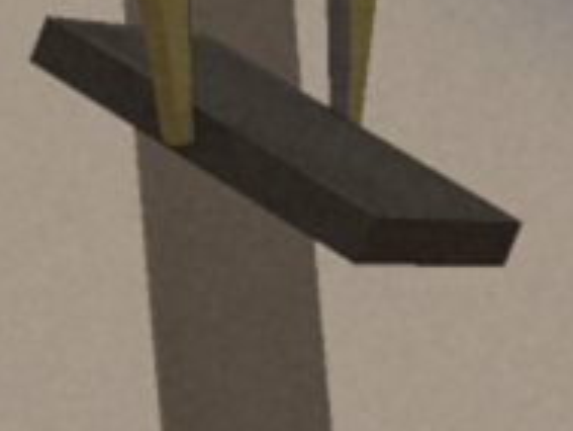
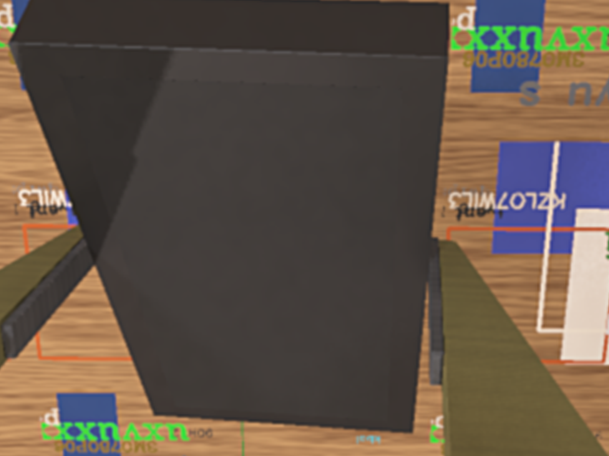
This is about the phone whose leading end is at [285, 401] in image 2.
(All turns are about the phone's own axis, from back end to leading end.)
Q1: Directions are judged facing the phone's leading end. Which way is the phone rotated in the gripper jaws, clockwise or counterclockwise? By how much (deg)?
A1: 0 degrees
